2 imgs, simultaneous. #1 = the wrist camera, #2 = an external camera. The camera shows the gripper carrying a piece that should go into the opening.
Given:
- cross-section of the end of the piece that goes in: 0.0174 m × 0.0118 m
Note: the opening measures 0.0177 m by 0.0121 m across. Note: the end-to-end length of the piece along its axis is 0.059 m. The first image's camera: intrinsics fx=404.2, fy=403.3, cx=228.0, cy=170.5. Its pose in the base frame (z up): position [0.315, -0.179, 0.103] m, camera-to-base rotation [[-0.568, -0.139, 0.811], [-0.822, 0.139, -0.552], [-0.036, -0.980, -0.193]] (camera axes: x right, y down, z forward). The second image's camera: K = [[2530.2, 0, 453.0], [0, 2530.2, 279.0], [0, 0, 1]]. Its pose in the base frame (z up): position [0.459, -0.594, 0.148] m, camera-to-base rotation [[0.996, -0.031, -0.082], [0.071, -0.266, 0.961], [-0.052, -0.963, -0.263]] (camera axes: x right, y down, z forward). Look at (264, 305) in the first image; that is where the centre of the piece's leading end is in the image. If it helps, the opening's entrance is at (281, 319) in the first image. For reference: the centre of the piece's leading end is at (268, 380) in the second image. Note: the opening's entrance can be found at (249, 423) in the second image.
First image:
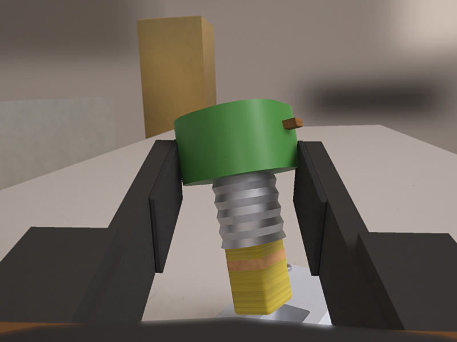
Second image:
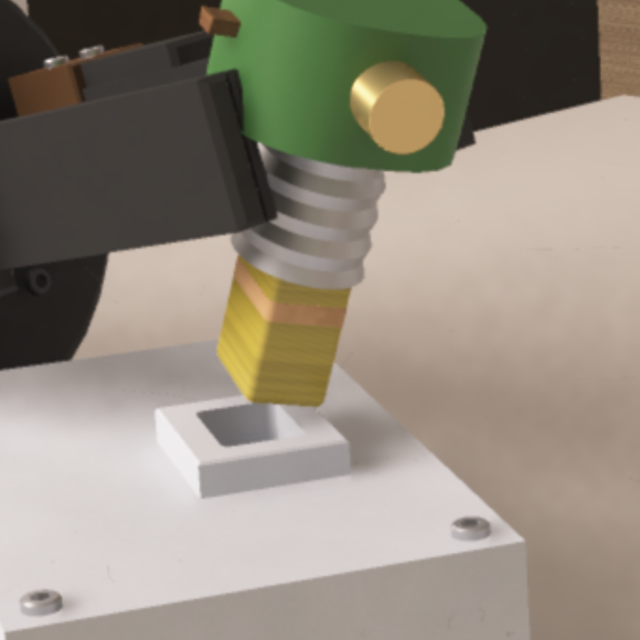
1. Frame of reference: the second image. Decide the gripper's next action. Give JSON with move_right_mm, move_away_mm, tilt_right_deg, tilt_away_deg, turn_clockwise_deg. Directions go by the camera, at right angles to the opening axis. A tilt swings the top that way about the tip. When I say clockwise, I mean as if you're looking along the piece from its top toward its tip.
{"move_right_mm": -3.2, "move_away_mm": -3.9, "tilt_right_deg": -16, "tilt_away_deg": 6, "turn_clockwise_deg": 3}

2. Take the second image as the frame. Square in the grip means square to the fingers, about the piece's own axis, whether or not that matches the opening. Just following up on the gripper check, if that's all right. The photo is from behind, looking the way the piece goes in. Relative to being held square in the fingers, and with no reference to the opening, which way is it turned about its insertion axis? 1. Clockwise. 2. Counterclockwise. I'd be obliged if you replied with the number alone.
1

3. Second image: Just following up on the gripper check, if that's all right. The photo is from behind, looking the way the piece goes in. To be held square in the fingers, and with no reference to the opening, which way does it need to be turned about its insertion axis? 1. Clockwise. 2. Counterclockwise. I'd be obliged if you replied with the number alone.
2

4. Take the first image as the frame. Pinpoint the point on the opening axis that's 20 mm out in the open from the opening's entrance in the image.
(280, 257)

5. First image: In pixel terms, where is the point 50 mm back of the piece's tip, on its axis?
(238, 143)

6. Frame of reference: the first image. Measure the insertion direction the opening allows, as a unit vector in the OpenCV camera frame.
[0.04, 0.98, 0.19]

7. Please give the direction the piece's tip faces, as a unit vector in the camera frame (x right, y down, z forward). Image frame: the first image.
[0.16, 0.98, -0.07]

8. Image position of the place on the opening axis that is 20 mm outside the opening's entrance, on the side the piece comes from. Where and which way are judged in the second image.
(238, 288)

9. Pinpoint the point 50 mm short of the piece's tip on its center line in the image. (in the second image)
(345, 51)

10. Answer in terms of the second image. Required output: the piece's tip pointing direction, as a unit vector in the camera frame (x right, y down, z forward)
[-0.23, 0.92, 0.32]

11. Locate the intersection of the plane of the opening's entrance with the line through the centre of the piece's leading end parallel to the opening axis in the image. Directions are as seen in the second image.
(271, 413)

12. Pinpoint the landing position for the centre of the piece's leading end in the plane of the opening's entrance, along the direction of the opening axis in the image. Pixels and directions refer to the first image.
(265, 320)
